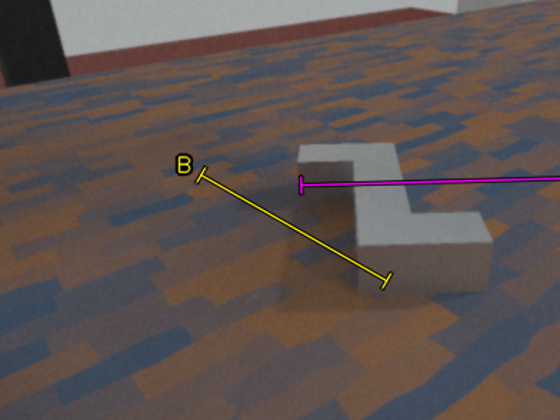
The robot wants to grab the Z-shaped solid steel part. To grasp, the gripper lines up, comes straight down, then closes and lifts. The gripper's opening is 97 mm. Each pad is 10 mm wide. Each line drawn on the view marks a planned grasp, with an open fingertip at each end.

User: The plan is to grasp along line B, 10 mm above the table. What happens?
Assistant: A finger catches its edge, and pushes it aside.
